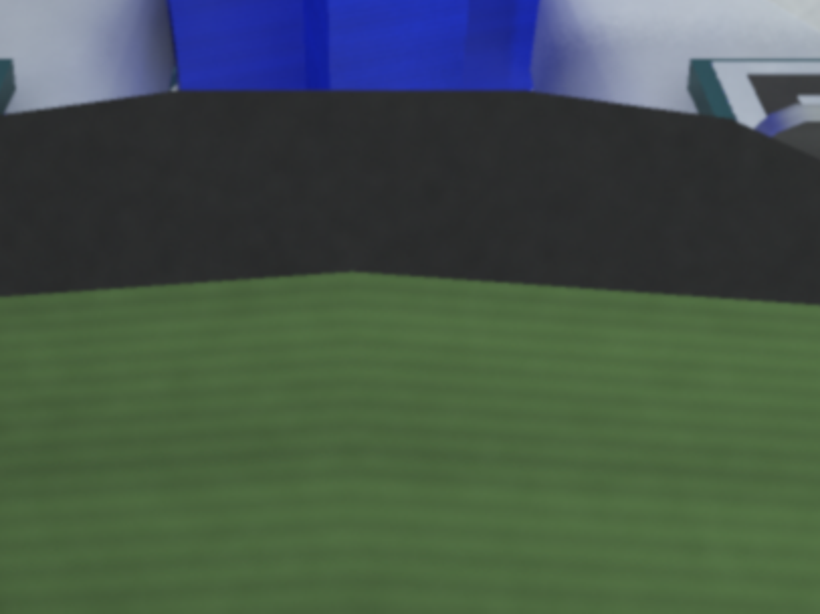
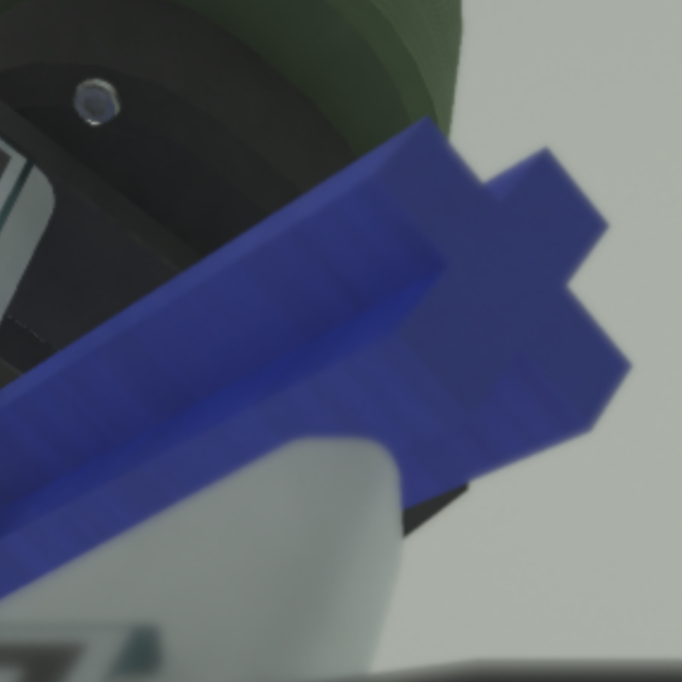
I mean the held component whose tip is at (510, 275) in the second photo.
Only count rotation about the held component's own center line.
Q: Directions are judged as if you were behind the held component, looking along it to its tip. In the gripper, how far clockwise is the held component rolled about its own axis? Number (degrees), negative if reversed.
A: -13
